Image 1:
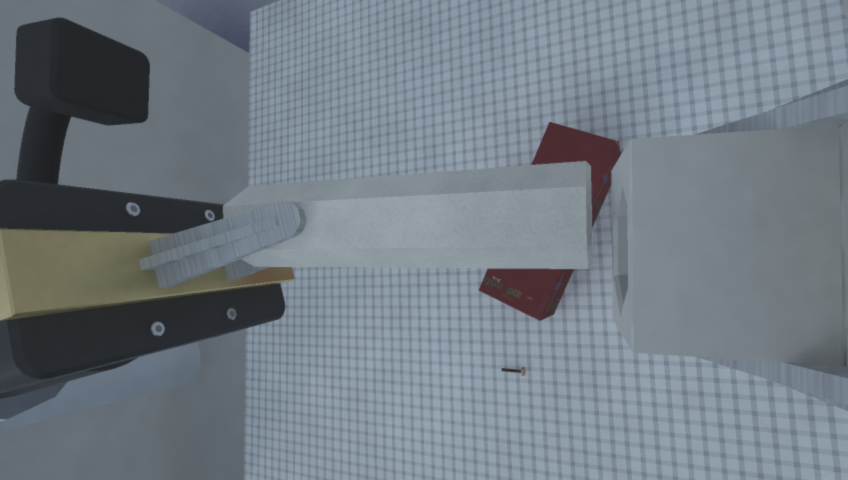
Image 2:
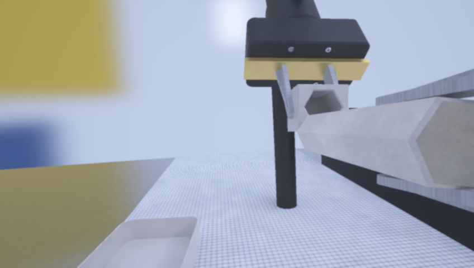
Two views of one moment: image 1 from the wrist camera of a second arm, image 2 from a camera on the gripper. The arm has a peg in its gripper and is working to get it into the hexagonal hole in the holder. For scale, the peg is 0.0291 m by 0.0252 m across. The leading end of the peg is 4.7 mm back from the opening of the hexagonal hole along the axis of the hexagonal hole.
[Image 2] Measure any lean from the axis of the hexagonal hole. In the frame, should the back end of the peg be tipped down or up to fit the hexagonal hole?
up
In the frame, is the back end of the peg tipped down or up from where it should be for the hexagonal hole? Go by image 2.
down
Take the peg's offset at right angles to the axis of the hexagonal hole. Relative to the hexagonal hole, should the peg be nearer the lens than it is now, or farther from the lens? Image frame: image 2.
Farther
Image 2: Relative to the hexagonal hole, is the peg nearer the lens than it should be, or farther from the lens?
Nearer
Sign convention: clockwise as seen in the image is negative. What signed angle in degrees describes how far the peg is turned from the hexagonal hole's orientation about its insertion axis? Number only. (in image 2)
-5
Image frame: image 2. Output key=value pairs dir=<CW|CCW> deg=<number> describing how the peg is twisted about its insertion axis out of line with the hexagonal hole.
dir=CW deg=5
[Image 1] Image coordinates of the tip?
(591, 215)
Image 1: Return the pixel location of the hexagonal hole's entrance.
(619, 245)
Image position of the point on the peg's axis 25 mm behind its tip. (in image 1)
(499, 218)
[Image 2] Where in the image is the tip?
(315, 133)
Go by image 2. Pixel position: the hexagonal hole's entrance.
(323, 107)
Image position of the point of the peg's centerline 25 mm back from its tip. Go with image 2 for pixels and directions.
(329, 134)
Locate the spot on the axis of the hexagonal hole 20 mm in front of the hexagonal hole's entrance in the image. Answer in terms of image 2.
(334, 103)
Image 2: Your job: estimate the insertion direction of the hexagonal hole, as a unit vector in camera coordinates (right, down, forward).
[-0.03, 0.03, 1.00]
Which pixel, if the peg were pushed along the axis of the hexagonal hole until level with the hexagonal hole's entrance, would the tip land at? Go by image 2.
(313, 133)
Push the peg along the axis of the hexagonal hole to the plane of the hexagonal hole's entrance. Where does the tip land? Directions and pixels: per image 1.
(610, 214)
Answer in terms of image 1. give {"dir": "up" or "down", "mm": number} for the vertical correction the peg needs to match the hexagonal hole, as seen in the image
{"dir": "down", "mm": 7.4}
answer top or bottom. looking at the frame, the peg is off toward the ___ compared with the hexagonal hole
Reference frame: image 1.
top
